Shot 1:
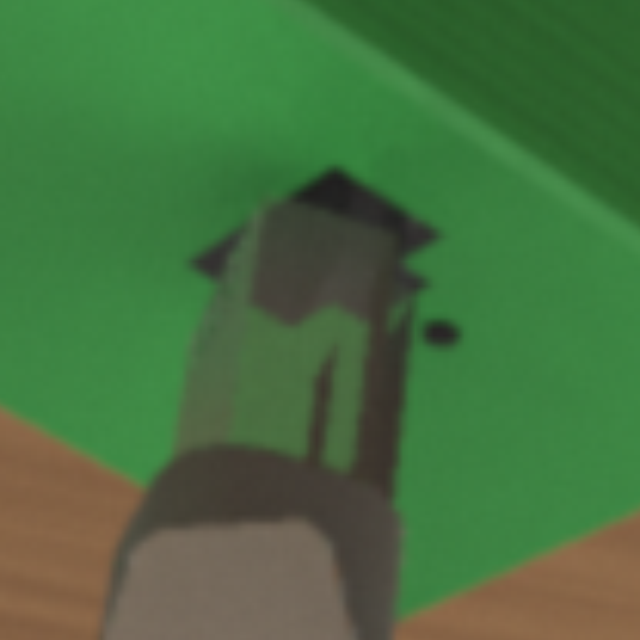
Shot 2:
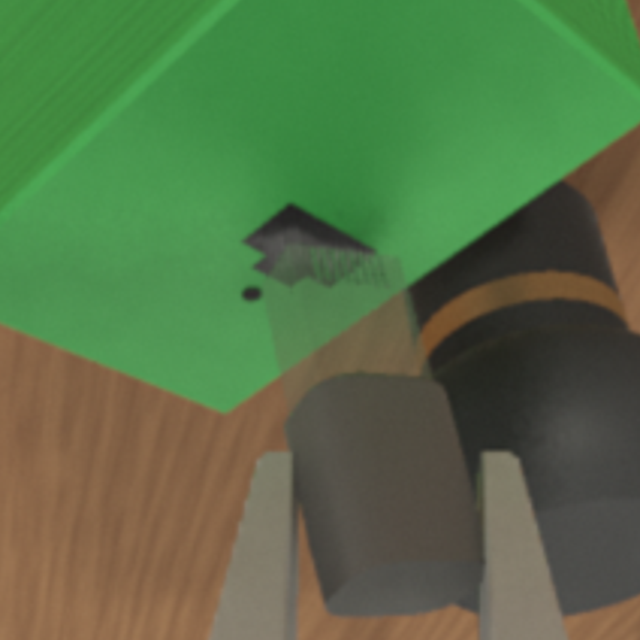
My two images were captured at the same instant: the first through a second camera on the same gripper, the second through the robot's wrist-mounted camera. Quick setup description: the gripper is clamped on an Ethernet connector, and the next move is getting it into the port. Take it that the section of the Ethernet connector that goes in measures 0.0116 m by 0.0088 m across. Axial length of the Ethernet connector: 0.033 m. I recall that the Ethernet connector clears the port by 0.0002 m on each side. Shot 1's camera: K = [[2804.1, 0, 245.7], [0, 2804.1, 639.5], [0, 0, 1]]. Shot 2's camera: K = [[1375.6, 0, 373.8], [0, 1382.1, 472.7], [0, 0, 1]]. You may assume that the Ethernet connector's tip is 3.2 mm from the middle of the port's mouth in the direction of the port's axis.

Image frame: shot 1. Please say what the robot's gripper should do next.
Tilt the Ethernet connector's back end 2.6° left and 4.7° to the far side, pivoting on its tip. Twist it 20.2° clockwise, as seen from its back end. Shift the Ethernet connector 1 mm right and 1 mm to the far side. Then slide it straight in.

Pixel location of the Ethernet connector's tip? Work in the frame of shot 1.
[292, 284]

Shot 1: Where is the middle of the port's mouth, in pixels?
[312, 250]

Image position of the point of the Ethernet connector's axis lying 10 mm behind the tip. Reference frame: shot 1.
[269, 448]

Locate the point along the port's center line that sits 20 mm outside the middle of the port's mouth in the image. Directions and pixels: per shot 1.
[244, 599]

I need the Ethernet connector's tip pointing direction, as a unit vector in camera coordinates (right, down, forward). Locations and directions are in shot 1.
[0.11, -0.83, 0.55]

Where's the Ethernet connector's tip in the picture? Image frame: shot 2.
[329, 269]

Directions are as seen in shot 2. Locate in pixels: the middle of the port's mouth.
[310, 247]

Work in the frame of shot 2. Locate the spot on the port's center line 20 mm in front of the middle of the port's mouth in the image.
[338, 423]

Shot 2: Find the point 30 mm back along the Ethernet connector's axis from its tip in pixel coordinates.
[400, 558]

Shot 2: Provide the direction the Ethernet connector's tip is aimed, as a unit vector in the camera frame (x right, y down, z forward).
[-0.21, -0.88, 0.43]

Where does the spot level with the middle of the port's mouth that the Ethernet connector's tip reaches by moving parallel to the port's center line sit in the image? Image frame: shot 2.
[325, 243]

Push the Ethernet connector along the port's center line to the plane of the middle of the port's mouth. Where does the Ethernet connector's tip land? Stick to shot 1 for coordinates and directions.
[302, 231]

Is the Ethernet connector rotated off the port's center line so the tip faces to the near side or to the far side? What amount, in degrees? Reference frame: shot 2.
near side, 3.9°

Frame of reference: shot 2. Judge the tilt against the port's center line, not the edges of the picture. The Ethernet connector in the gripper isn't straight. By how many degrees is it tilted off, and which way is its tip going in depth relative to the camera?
3.9°, tip toward the camera
